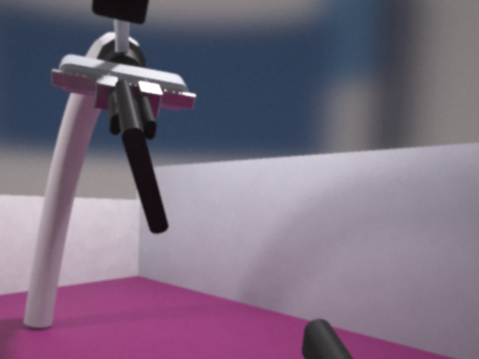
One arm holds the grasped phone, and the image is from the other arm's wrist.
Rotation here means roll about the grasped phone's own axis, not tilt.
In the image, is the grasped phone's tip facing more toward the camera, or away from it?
toward
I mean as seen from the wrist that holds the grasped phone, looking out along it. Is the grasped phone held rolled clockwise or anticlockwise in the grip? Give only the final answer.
clockwise
